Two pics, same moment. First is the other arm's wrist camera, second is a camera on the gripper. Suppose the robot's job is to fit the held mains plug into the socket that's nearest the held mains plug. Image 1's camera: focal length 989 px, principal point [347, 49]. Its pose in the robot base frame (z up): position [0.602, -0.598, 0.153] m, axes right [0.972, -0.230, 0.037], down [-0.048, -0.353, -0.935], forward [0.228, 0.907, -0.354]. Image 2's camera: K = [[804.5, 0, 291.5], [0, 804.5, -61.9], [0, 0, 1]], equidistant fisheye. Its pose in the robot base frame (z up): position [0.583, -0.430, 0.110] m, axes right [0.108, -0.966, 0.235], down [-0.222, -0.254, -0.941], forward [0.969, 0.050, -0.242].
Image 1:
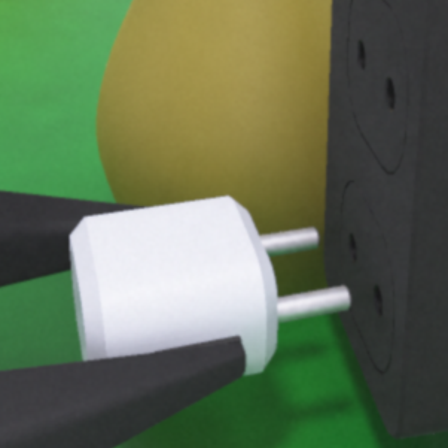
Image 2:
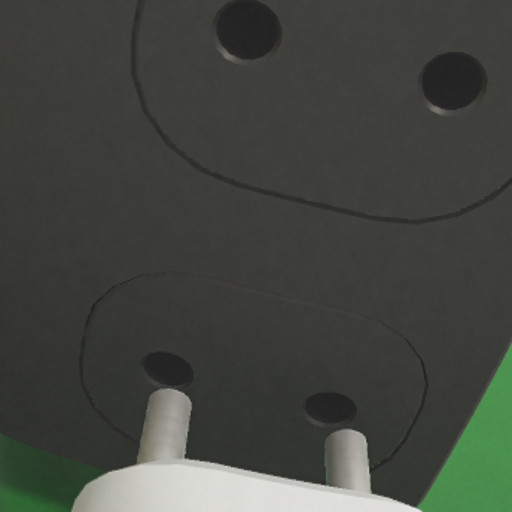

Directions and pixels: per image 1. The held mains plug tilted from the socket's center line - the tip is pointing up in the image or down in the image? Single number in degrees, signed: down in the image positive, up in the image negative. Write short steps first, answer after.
Tip at [331, 266]
30 mm back along its center line: [180, 292]
If it were straight, that would be at [177, 283]
The difference has a component of 9.3 px down in the image
At about 5.47 px/mm, that's 9.3 / 5.47 = 1.7 mm
Its back end leans asin(1.7 / 30) = 3° that way, so its tip points up in the image
Answer: -3
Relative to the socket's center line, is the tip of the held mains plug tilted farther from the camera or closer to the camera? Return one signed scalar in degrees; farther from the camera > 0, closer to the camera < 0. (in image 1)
4
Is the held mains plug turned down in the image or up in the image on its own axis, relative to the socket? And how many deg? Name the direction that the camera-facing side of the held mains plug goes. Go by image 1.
Down, 5°
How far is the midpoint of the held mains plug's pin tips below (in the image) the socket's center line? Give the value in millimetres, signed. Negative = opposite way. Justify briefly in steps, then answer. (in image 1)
Tip at [331, 266], socket at [364, 273]
Gap along the axis ≈ 7.3 mm
Pushed straight in, it lands at [367, 262]
Its miss has a component of 11.0 px up in the image
Scale that way ≈ 5.14 px/mm
Offset = 11.0 / 5.14 = 2.1 mm
Answer: -2.1
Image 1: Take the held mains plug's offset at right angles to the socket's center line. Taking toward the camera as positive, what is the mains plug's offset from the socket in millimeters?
3.2 mm
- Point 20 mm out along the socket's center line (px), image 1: [266, 284]
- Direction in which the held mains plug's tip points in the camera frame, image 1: [0.94, -0.09, 0.33]
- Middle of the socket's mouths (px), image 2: [248, 392]
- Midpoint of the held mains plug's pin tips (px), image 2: [259, 421]
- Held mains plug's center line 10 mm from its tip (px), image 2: [256, 495]
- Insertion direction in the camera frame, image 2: [0.09, -0.23, 0.97]
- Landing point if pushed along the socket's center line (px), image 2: [267, 375]
